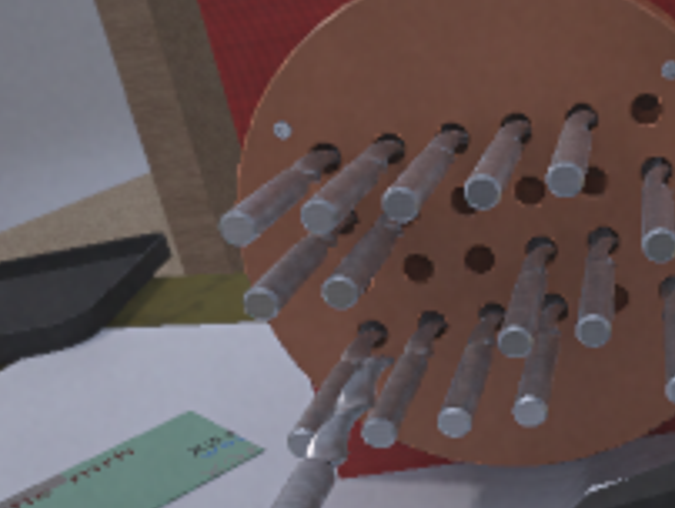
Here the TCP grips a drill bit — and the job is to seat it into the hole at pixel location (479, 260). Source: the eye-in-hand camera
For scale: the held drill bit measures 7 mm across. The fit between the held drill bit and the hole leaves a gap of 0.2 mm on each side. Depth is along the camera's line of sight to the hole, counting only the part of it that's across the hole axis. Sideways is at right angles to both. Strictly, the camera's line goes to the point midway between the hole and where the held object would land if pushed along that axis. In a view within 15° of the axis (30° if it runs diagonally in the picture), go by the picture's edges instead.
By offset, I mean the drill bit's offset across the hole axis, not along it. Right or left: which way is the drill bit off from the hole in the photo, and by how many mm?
Left, 10 mm
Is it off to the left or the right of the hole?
left
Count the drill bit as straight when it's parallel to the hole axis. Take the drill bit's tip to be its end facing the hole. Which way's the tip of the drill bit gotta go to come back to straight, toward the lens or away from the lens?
Away
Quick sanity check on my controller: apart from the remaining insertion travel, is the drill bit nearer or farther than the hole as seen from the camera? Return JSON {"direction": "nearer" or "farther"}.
{"direction": "farther"}
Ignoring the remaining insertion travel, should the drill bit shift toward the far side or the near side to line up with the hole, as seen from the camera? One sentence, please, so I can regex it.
It should shift toward the near side.
